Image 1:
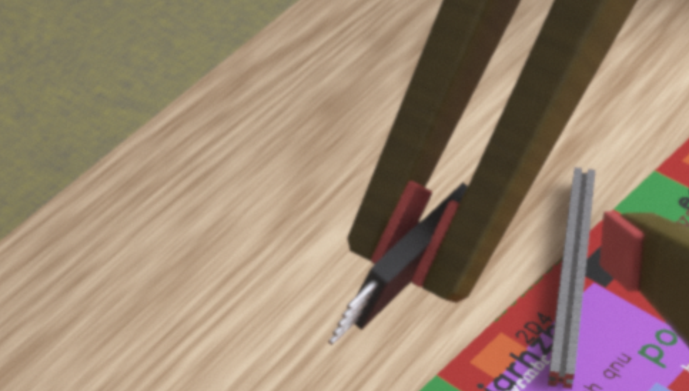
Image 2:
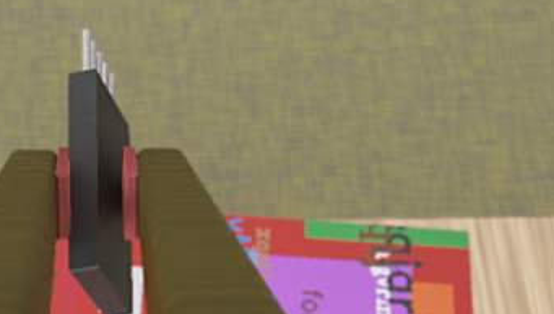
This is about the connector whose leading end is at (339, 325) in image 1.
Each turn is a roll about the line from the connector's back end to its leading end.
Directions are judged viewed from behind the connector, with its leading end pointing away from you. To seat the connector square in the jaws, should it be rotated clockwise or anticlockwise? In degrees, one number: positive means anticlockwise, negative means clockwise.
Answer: -18
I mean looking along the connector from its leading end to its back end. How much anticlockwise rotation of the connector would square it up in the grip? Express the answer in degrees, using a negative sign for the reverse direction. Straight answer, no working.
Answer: +18
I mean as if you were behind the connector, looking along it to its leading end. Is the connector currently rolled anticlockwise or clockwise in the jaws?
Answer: Anticlockwise
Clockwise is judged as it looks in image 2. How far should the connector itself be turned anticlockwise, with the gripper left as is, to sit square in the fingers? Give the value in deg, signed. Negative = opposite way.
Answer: -18
